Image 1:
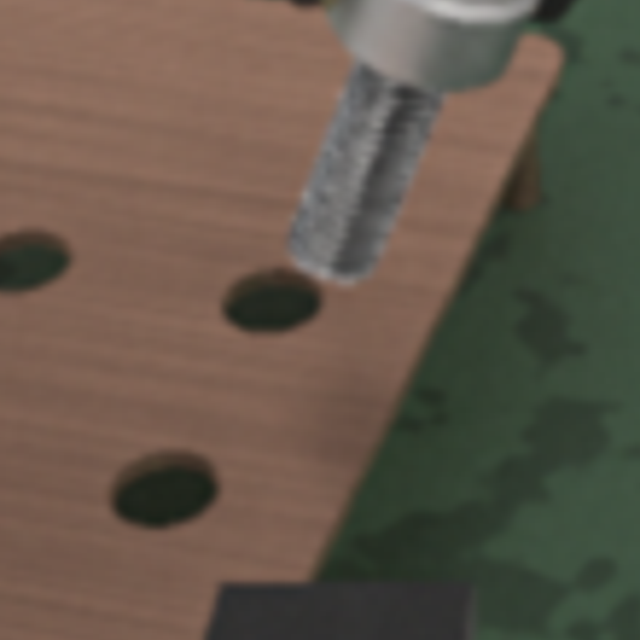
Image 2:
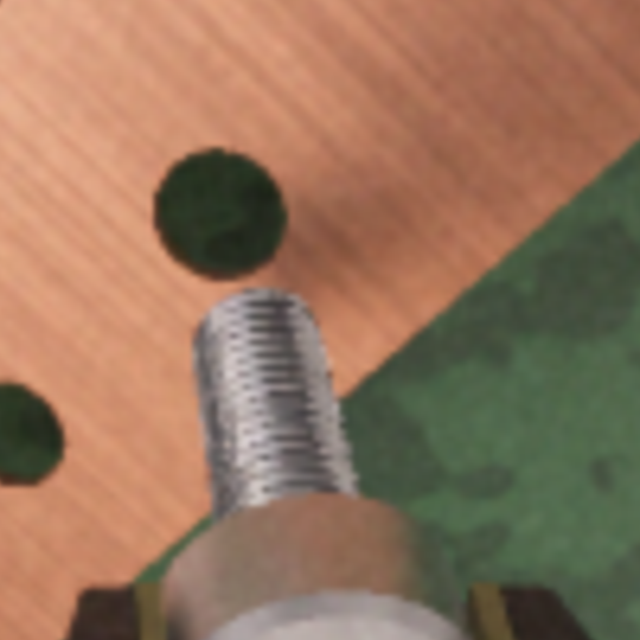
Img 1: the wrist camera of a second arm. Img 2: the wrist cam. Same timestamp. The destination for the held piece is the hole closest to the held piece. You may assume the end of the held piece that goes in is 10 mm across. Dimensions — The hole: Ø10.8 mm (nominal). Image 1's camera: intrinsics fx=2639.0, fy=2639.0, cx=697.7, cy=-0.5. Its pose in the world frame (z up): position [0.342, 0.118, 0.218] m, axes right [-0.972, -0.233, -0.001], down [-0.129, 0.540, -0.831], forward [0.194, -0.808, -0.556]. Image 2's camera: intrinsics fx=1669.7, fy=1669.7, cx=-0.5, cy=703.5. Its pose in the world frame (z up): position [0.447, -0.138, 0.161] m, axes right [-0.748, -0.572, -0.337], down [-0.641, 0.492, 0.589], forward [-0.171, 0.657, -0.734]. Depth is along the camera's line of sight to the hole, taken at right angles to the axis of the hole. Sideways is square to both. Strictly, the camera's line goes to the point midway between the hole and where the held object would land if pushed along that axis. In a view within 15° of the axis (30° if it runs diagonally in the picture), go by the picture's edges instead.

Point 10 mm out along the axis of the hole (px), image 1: [264, 227]
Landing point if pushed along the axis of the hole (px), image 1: [337, 318]
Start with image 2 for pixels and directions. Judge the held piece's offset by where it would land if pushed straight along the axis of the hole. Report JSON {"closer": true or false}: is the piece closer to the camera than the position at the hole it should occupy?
{"closer": false}
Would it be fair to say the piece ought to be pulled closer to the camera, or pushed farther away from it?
pulled
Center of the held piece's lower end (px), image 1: [331, 253]
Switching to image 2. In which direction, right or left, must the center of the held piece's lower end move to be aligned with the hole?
Left
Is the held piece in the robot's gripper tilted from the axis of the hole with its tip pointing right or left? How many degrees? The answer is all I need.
Left, 21°
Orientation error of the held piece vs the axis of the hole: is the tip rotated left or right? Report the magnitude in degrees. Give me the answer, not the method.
Left, 21°
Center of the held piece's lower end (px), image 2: [254, 339]
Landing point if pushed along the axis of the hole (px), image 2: [279, 292]
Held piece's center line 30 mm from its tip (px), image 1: [420, 27]
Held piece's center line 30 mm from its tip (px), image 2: [304, 610]
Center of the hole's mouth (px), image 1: [272, 301]
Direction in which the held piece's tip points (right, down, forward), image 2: [0.00, -0.73, 0.69]
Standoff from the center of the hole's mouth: 8.9 mm
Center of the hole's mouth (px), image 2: [218, 216]
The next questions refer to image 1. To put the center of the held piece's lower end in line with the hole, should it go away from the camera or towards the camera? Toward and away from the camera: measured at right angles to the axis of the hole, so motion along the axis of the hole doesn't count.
Away
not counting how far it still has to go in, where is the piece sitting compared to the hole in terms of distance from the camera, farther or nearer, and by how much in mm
nearer, 4.2 mm
